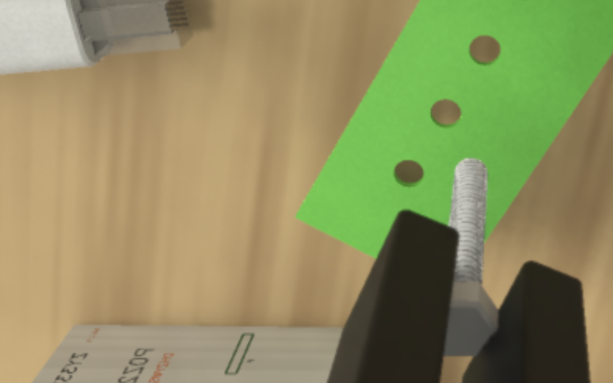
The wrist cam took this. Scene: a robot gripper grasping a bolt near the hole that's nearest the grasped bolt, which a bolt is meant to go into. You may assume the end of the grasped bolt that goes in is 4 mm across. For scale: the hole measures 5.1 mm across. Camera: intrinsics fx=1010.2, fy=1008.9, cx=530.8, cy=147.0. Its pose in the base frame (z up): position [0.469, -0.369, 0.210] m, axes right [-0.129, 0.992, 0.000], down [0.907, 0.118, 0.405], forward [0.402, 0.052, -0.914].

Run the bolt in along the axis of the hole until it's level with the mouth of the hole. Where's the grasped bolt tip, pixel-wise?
[486, 54]
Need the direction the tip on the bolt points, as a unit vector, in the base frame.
[-0.04, -0.02, -1.00]
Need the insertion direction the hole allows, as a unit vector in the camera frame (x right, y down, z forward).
[0.00, -0.41, 0.91]
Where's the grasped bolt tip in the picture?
[471, 171]
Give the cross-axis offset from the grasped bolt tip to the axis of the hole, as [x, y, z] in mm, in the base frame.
[-0.6, -0.3, 0.0]
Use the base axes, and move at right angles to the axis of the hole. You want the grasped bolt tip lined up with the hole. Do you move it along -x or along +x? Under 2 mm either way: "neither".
neither
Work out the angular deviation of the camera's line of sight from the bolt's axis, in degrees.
28
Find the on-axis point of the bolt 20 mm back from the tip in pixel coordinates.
[464, 263]
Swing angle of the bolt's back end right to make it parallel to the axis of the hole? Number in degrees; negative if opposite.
-1
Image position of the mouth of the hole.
[484, 50]
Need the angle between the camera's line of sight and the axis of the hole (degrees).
19
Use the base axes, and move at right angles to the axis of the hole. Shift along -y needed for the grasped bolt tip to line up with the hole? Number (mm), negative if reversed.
0
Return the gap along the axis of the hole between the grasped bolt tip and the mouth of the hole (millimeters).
44
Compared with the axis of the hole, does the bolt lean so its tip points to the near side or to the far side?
Near side
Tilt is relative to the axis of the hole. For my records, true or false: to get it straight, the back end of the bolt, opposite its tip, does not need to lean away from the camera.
True
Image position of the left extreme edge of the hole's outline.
[469, 48]
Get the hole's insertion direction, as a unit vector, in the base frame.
[0.00, 0.00, -1.00]
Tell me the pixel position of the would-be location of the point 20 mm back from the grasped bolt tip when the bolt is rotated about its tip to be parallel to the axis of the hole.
[460, 256]
